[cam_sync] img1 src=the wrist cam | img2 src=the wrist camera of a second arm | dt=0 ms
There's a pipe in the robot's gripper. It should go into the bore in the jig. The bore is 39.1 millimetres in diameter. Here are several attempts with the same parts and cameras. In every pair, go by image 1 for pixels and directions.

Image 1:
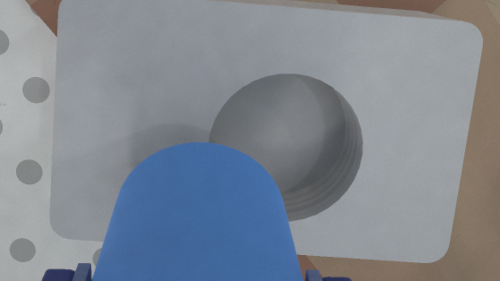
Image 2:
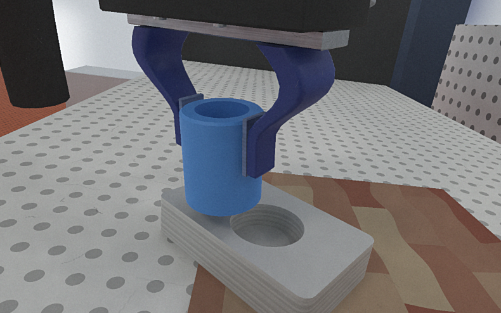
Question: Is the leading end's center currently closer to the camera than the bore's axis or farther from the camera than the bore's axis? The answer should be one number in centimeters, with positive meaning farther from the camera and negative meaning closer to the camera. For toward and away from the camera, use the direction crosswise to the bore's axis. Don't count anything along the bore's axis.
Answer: 0.62
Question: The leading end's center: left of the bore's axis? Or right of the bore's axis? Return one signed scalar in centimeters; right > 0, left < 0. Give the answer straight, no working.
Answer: -2.38

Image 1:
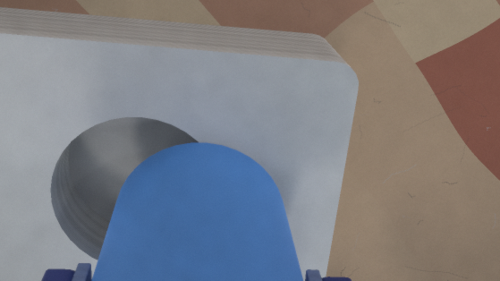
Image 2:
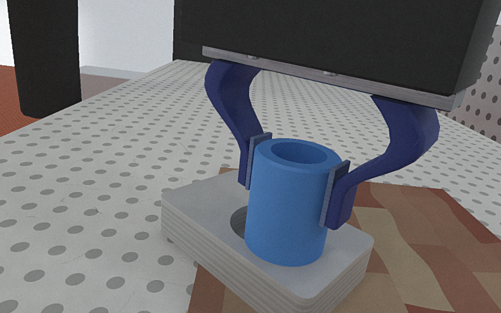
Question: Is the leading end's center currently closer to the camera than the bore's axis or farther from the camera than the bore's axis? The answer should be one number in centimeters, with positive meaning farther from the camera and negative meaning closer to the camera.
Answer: 0.37
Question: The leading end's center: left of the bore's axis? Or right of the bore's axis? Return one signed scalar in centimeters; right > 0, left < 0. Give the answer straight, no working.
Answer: 1.49
